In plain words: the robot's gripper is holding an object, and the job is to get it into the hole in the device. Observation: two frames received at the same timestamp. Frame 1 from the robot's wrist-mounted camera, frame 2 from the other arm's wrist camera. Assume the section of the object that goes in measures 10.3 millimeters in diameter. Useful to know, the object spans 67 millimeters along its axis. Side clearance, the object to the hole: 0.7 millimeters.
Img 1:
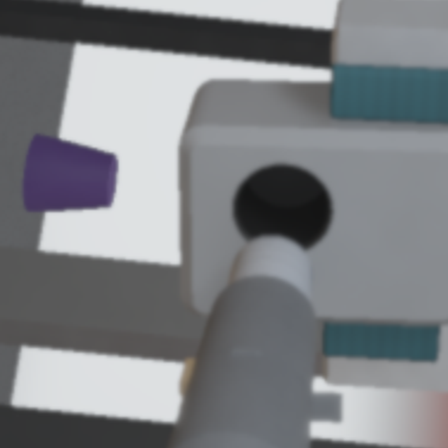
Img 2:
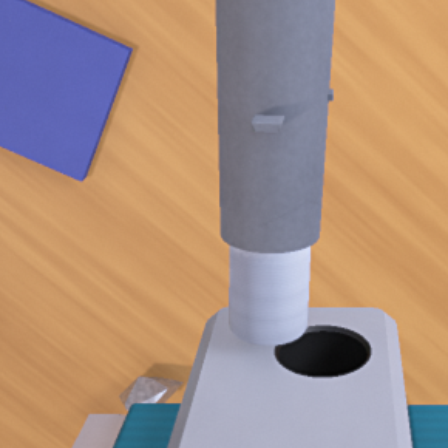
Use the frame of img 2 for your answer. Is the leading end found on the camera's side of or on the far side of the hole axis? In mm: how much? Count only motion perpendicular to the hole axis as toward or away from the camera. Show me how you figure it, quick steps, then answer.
Img 2: leading end at (268, 326), hole at (323, 350)
Img 1: leading end at (272, 272), hole at (282, 210)
Let g be the gap along the axis, d the offset away from img 2's camera, and s the offset to the right in img 2
s ≈ -7.2 mm
In img 2 it looks 3.0 mm out along the axis: 0.85 g + 0.53 d + 0.02 s = 3.0
In img 1 it looks -0.5 mm across the axis (right is positive): -0.99 d - 0.14 s = -0.5
Solving: g = 2.7 mm, d = 1.5 mm
Answer: Far side, 1.5 mm

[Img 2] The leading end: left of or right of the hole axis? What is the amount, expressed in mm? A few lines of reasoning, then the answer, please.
Leading end at (268, 326), hole at (323, 350)
Gap along the axis ≈ 2.9 mm
Pushed straight in, it lands at (268, 345)
Its miss has a component of 54.4 px left
Scale that way ≈ 7.55 px/mm
Offset = 54.4 / 7.55 = 7.2 mm
Answer: Left, 7.2 mm
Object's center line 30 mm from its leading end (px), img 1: (248, 403)
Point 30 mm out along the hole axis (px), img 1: (269, 337)
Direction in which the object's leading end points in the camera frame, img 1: [0.05, -0.34, 0.94]
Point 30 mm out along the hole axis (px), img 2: (324, 132)
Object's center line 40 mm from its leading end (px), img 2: (275, 20)
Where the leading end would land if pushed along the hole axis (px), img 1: (273, 261)

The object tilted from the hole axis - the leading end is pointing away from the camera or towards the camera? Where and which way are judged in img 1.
Away
